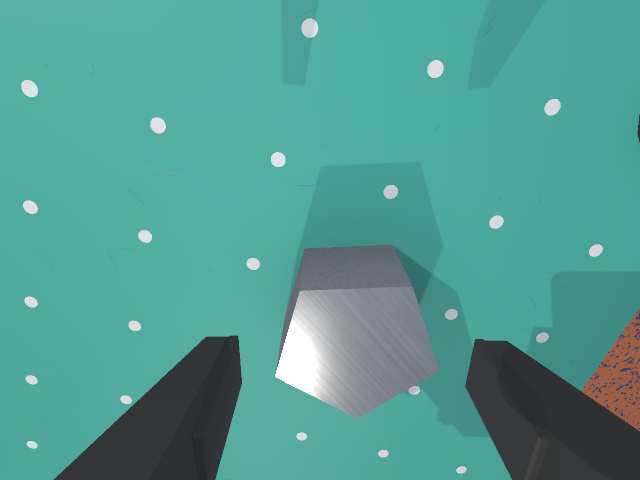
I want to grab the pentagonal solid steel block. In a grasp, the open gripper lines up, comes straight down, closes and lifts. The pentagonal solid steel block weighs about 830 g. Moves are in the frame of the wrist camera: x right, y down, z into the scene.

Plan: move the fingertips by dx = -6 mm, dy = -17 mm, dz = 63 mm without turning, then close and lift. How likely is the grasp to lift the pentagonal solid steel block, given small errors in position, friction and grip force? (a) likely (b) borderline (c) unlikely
c

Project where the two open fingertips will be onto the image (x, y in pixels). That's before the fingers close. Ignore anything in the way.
(259, 272) and (395, 274)

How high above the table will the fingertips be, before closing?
12 mm

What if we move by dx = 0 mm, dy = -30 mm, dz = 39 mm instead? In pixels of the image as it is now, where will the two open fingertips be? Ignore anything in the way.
(264, 241) and (425, 244)

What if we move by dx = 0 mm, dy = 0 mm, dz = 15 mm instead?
(251, 342) and (448, 345)
